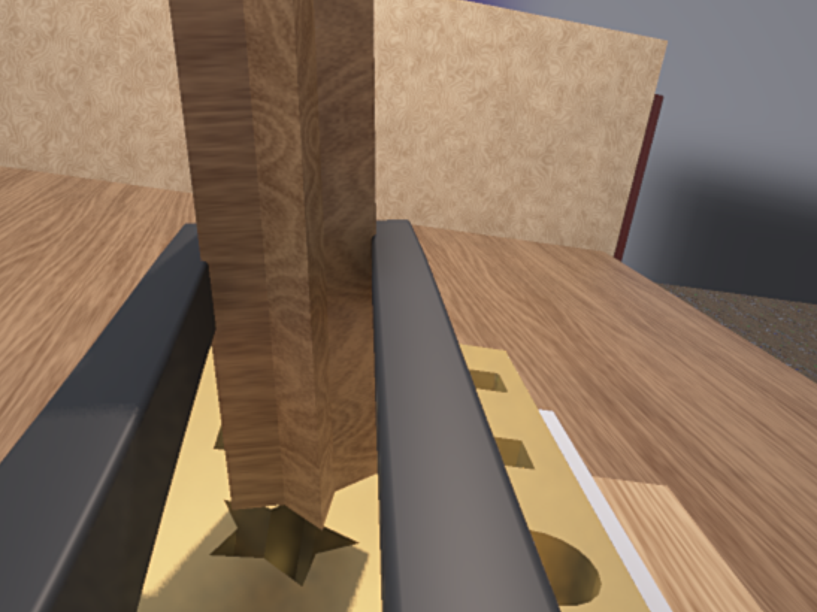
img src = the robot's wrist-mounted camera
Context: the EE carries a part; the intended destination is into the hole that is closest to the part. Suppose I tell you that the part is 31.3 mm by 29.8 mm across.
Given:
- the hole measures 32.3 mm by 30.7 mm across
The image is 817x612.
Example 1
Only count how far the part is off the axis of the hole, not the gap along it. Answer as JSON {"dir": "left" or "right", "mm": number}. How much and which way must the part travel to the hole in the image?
{"dir": "left", "mm": 2.2}
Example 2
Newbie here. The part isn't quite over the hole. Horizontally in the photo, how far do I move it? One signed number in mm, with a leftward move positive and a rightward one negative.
+2.2 mm
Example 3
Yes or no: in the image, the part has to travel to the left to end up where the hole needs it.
Yes
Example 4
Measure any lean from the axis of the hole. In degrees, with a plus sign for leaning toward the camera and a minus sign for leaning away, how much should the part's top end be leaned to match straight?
-12.5°
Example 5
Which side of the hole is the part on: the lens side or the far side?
the far side
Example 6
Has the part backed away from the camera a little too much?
Yes
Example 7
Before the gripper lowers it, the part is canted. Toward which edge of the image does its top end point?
Left
